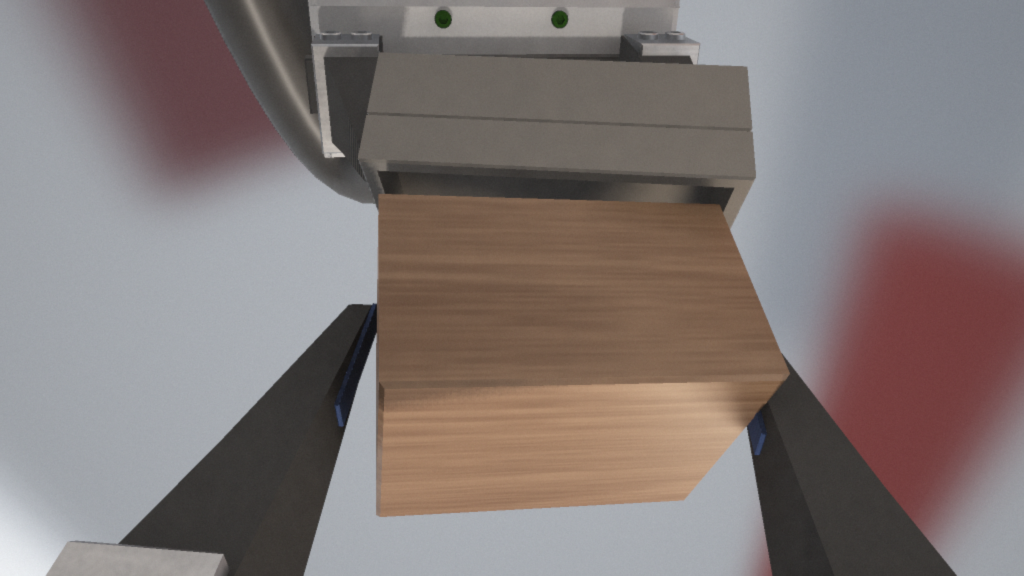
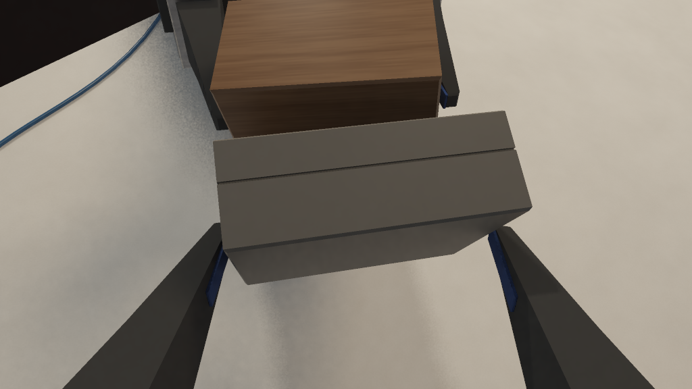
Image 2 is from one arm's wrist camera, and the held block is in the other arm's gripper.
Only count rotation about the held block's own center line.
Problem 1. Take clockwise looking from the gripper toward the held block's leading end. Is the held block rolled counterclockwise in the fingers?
no
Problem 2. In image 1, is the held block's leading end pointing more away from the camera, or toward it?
away
